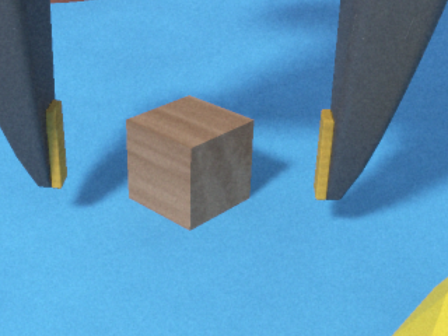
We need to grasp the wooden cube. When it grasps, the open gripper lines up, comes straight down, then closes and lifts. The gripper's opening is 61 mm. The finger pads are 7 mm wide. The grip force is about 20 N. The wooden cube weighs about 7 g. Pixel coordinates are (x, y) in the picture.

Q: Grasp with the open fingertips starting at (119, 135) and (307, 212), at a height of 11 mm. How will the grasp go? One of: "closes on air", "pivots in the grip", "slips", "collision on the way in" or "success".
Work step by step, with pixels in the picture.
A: Way in: clear.
The fingers overlap it by 12 mm from their tips.
Width at the pads: 21 mm
Once gripped, the pads press on it head-on.
Weight: about 7 g
Center of mass: (189, 160), 1 mm horizontally from the middle of where it's gripped
The pads can hold that.
Answer: success
